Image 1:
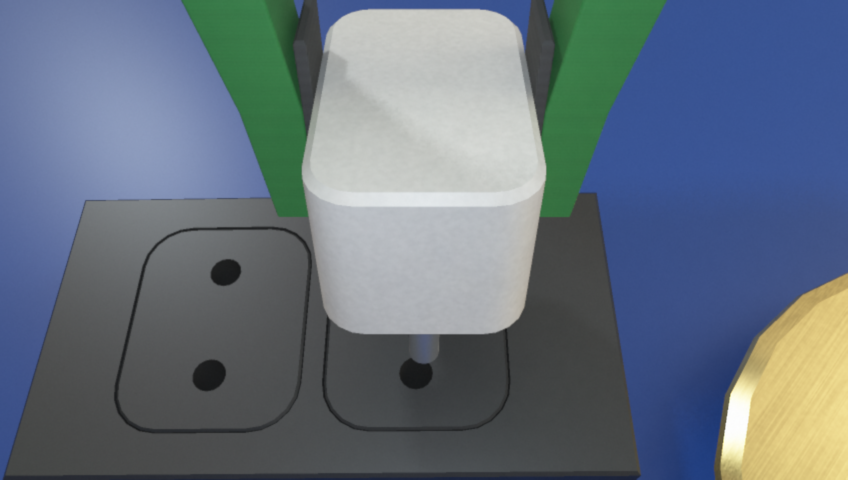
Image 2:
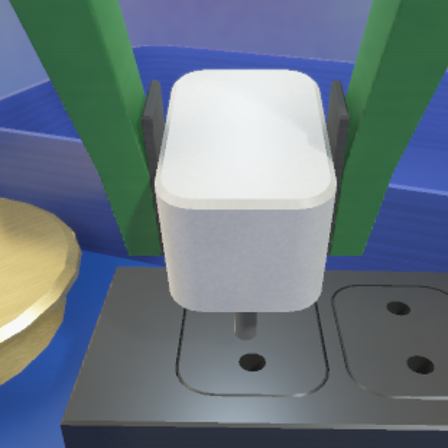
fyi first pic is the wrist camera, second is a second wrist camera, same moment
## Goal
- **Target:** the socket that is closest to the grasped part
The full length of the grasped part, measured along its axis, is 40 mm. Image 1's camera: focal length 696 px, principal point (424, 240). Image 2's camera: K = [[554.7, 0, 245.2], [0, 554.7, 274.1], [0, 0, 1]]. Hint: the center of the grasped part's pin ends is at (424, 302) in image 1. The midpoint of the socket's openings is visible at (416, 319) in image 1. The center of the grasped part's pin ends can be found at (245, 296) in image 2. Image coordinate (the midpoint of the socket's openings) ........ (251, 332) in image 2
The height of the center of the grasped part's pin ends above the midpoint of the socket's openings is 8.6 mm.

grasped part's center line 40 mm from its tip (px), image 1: (424, 87)
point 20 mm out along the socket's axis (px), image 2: (254, 251)
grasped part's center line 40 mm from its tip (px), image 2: (245, 125)
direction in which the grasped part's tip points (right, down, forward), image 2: [0.00, 0.69, 0.72]
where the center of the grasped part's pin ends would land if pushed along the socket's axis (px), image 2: (244, 328)
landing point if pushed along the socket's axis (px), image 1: (425, 324)

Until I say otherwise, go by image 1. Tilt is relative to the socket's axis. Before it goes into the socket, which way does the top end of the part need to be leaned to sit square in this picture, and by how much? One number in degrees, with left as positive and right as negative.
2°

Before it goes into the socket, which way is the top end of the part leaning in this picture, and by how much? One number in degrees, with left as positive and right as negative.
-2°

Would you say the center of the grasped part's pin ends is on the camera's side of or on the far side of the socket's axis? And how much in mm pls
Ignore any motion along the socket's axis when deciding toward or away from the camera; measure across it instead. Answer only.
camera's side, 1.1 mm

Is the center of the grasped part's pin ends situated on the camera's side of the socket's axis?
yes

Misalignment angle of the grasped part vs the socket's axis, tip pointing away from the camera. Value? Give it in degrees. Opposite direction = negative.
-13

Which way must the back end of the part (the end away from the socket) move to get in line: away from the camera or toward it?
Toward it

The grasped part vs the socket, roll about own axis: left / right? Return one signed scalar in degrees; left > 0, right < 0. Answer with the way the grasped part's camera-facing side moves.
0

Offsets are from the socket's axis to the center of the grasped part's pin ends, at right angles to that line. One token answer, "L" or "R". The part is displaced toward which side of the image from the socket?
R

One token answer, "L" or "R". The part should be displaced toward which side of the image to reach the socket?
L
